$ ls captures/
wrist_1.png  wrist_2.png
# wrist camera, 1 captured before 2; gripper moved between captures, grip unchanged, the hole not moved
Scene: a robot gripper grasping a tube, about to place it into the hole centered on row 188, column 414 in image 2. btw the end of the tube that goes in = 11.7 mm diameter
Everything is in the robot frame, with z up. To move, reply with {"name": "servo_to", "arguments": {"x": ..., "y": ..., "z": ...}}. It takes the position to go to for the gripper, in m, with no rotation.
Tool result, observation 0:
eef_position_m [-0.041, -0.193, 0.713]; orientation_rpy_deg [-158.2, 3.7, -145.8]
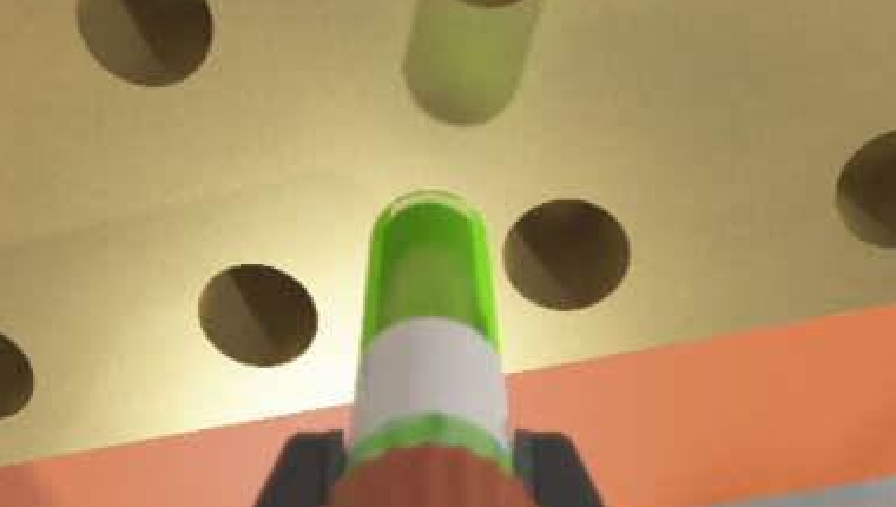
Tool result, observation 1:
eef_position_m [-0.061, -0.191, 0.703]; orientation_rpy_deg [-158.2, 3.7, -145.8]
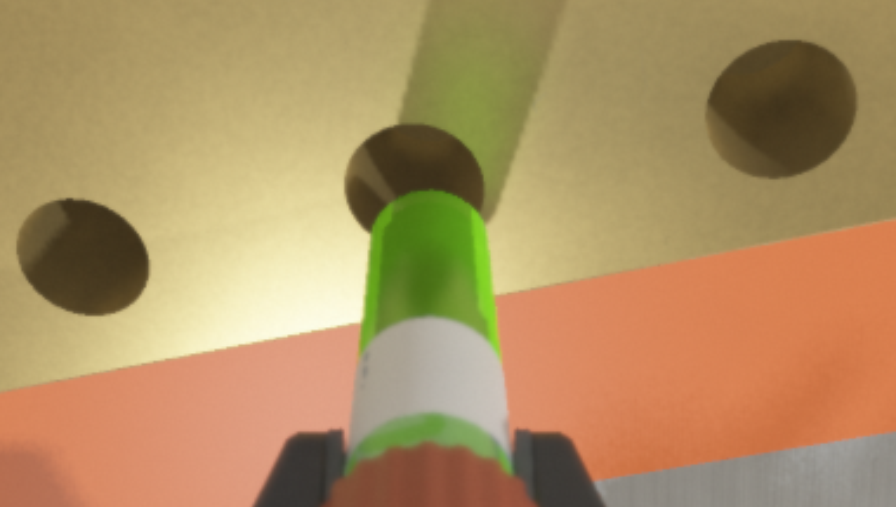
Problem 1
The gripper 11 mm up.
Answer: {"name": "servo_to", "arguments": {"x": -0.061, "y": -0.191, "z": 0.714}}

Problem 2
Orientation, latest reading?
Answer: [-158.2, 3.7, -145.8]

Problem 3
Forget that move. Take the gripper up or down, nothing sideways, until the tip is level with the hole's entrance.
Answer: {"name": "servo_to", "arguments": {"x": -0.061, "y": -0.191, "z": 0.699}}
